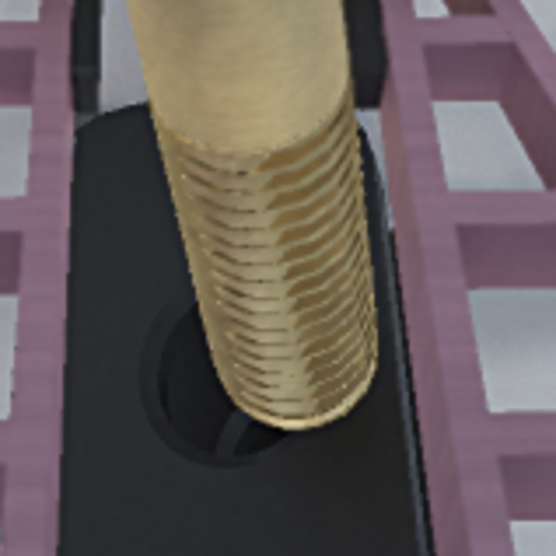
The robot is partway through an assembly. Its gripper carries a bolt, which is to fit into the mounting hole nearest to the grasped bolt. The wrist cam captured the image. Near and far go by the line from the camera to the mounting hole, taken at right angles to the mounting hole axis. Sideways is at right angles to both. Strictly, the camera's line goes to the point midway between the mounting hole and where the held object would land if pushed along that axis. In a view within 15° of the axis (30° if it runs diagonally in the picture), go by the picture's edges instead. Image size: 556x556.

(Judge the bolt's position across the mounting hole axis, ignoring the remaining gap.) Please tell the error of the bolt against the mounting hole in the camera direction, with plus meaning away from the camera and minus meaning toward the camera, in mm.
-8.8 mm
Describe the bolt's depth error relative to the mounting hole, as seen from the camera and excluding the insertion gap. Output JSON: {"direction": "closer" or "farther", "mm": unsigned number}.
{"direction": "closer", "mm": 8.8}
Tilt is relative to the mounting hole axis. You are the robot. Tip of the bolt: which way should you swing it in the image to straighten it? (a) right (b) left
a
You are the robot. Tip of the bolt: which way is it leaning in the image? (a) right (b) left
b
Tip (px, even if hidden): (296, 348)
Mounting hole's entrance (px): (233, 361)
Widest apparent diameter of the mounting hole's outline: 176 px
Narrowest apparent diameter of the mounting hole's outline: 157 px
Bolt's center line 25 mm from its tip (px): (276, 235)
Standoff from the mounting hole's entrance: 11.2 mm
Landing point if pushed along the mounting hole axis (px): (317, 387)
